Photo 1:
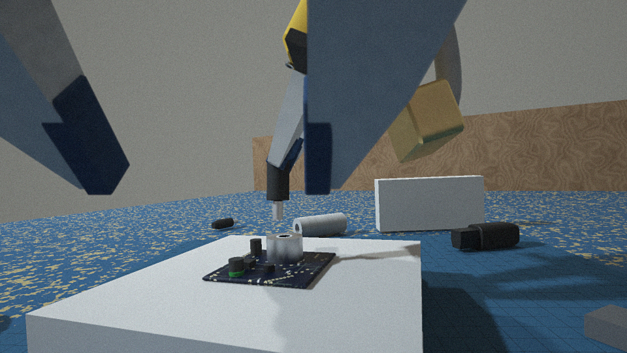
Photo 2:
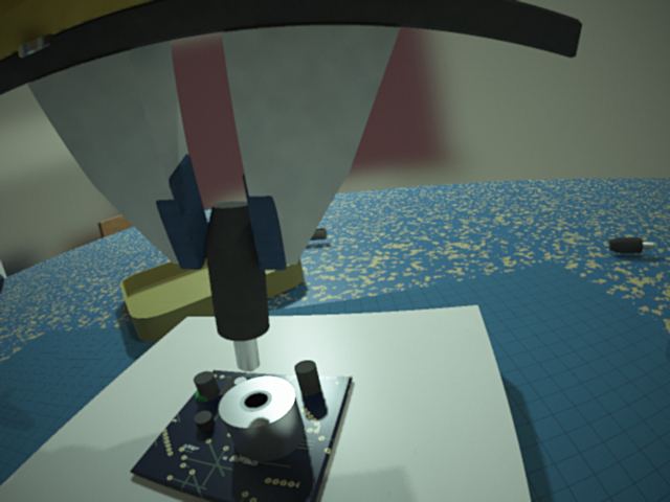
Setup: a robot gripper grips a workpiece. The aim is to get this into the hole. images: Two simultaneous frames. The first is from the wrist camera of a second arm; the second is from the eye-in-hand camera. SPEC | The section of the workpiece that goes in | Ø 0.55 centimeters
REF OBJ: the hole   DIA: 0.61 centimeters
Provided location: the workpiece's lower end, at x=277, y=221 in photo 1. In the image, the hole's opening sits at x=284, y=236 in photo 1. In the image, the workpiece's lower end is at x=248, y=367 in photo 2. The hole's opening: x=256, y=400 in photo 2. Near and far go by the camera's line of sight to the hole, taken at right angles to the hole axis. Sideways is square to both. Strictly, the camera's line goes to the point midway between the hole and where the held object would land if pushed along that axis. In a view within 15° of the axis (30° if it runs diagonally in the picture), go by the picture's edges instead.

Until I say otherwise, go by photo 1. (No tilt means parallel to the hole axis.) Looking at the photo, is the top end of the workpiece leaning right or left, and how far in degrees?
Right, 3°

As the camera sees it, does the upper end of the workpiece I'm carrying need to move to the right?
No

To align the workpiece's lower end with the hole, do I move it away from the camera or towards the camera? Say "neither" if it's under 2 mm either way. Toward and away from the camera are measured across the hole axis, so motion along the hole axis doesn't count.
neither

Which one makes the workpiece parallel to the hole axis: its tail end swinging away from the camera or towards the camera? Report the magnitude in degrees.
towards, 9 degrees
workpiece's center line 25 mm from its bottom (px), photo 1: x=278, y=173
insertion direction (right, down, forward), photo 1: [0.04, 1.00, 0.03]
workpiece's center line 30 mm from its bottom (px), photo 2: x=234, y=244
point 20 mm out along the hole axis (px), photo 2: x=231, y=329
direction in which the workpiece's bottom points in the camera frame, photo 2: [0.00, 0.95, 0.30]
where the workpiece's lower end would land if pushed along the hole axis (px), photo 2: x=257, y=392
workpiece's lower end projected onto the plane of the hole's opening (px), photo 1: x=278, y=236
